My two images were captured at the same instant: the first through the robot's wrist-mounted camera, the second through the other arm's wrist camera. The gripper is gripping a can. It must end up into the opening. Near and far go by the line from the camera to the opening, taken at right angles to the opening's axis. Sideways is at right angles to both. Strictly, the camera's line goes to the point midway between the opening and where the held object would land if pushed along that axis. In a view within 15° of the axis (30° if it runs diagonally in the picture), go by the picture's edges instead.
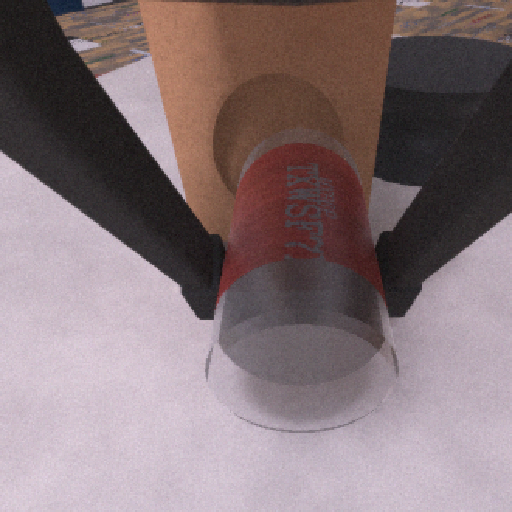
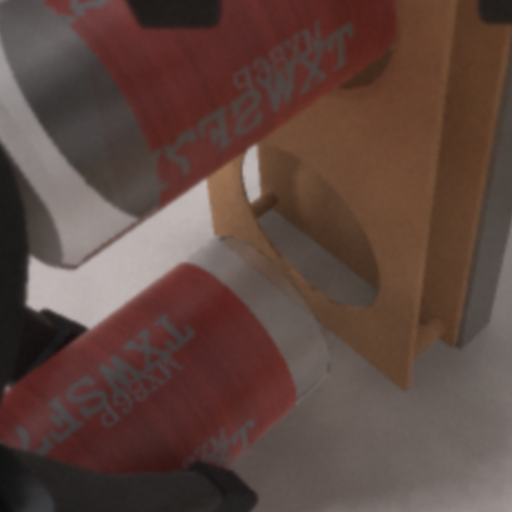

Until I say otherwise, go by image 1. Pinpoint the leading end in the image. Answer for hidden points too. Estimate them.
(299, 194)
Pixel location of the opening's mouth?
(278, 155)
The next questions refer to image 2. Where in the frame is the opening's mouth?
(304, 231)
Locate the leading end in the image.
(272, 305)
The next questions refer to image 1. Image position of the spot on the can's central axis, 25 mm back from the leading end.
(300, 232)
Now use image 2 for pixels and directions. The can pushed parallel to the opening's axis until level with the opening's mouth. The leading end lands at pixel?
(326, 261)
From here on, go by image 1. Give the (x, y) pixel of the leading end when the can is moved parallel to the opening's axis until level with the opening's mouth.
(299, 170)
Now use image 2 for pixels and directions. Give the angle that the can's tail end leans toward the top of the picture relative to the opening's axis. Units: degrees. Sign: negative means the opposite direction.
0
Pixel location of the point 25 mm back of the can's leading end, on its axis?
(194, 369)
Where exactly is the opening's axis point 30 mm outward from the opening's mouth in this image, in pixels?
(213, 302)
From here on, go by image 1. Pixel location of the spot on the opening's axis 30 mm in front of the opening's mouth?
(276, 195)
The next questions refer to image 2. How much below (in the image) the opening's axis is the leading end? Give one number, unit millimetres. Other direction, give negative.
9
